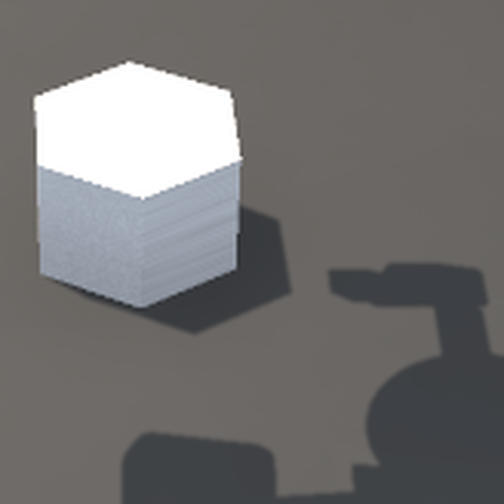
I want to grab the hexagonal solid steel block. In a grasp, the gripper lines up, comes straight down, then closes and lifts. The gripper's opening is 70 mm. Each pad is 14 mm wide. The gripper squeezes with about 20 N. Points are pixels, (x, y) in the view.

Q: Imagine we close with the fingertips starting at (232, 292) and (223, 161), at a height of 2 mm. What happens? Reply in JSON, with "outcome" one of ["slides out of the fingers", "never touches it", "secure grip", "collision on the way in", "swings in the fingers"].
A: {"outcome": "slides out of the fingers"}
